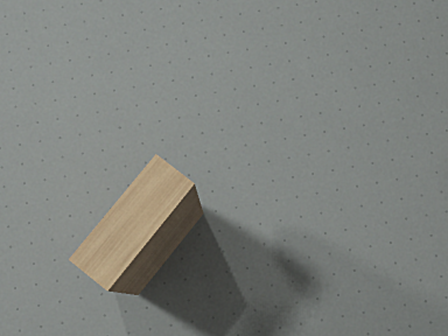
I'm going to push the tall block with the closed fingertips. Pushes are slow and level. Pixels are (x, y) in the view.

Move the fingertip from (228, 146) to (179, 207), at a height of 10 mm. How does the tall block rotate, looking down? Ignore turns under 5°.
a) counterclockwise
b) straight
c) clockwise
b
